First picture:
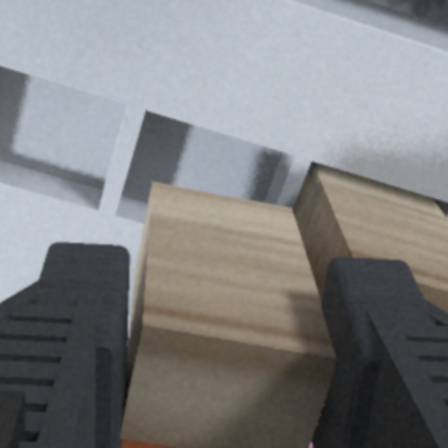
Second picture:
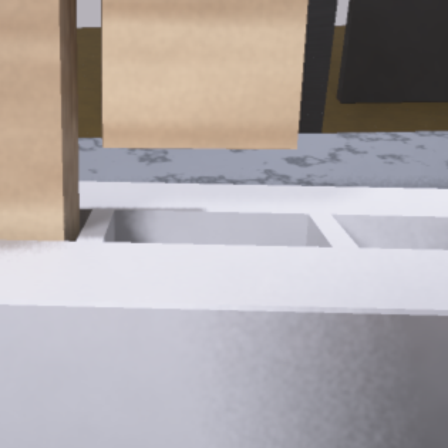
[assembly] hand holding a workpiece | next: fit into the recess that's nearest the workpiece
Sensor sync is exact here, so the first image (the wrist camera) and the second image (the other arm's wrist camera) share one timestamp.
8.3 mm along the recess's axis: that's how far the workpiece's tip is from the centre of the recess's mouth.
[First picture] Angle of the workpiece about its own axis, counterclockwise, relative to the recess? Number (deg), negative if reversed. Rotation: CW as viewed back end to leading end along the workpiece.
6

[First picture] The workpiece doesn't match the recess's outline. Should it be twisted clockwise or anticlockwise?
clockwise

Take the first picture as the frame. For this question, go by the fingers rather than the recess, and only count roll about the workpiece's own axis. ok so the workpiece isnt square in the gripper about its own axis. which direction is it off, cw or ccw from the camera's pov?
cw

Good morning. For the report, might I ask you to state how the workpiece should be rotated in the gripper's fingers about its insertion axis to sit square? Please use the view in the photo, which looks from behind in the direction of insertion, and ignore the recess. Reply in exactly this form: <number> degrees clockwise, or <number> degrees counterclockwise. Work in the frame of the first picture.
8 degrees counterclockwise

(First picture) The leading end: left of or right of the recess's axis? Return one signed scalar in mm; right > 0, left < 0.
0.5

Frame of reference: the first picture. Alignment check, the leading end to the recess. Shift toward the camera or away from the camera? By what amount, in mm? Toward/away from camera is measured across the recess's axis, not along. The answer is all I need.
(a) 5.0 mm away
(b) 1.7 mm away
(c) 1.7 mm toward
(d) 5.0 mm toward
d

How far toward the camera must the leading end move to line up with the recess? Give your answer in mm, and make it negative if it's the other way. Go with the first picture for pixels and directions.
5.0
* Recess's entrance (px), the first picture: [203, 186]
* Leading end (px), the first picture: [211, 240]
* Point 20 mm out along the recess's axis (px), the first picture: [207, 239]
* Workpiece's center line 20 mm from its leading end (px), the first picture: [217, 304]
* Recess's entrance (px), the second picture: [213, 226]
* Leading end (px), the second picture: [192, 140]
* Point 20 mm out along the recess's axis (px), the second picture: [222, 22]
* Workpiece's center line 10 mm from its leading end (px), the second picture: [196, 41]
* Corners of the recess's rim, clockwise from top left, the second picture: [114, 209], [308, 213], [333, 247], [102, 242]
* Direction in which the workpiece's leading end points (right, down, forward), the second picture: [-0.02, 0.94, 0.34]
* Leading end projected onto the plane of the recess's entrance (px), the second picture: [190, 217]
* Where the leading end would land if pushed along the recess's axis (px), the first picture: [209, 218]
